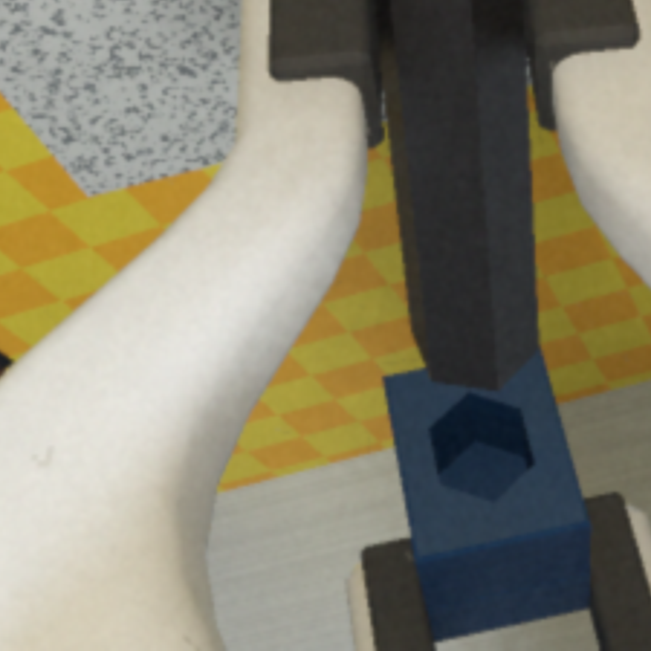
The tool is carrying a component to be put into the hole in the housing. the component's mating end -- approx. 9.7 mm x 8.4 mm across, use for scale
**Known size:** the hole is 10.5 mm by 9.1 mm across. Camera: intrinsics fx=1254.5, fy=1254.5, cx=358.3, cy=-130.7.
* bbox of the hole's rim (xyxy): [429, 394, 533, 500]

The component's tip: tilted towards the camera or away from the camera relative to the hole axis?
towards

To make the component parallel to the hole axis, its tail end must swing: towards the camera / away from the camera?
towards
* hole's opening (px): (480, 445)
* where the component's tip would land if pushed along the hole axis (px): (493, 502)
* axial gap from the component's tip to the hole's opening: 31 mm

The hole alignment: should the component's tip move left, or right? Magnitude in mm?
1 mm left
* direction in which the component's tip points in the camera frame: [0.10, 0.87, 0.48]
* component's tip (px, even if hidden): (474, 345)

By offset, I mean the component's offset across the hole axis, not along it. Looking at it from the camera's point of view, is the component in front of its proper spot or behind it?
front

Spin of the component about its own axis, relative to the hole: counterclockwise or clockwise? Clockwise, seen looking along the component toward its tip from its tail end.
counterclockwise
